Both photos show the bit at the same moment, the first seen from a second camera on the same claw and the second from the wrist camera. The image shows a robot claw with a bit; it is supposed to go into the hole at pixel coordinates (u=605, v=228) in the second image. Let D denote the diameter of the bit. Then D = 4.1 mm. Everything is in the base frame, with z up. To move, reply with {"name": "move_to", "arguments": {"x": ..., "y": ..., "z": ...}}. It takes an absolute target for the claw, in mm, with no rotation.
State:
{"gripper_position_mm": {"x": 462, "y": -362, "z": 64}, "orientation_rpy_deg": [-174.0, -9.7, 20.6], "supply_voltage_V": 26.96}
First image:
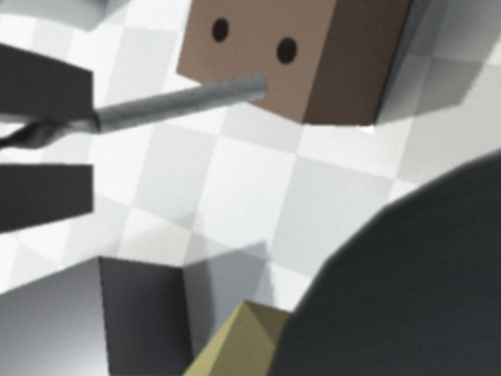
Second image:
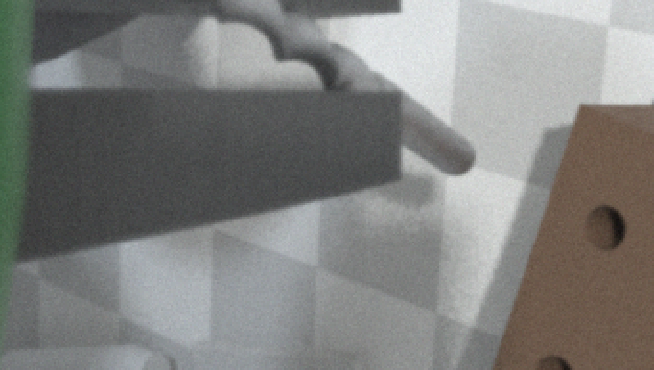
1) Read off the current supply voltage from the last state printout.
26.96 V
